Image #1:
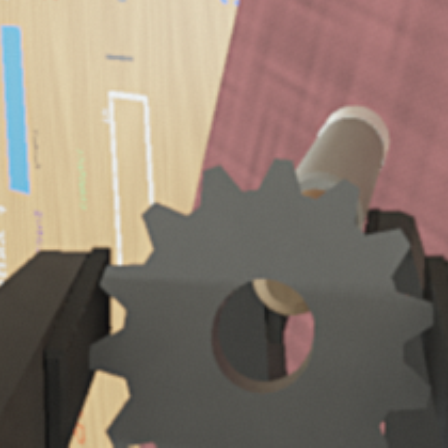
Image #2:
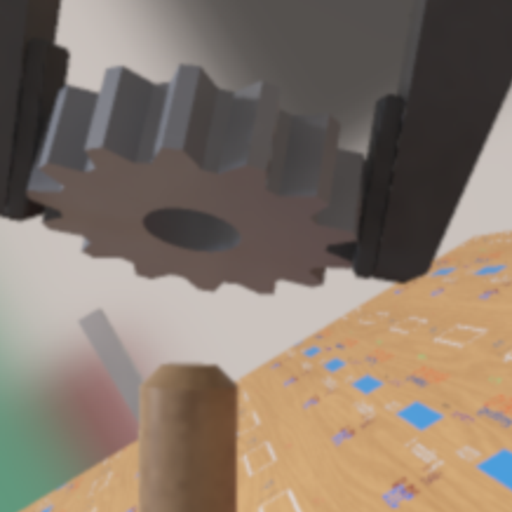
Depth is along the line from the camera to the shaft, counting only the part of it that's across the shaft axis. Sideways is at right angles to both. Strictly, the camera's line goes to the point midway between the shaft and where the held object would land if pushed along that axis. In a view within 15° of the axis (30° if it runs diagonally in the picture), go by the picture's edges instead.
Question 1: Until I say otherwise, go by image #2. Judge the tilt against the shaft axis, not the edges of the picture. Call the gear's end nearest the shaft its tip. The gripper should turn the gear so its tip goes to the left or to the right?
So the tip goes to the right.
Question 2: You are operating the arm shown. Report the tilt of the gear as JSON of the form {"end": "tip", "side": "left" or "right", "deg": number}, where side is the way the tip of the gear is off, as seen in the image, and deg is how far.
{"end": "tip", "side": "left", "deg": 10}
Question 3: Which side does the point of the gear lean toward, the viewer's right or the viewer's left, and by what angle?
The viewer's left, 10°
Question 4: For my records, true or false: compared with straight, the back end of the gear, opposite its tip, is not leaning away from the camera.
False
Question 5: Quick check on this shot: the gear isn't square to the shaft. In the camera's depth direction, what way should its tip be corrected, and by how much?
Away from the camera, 19°
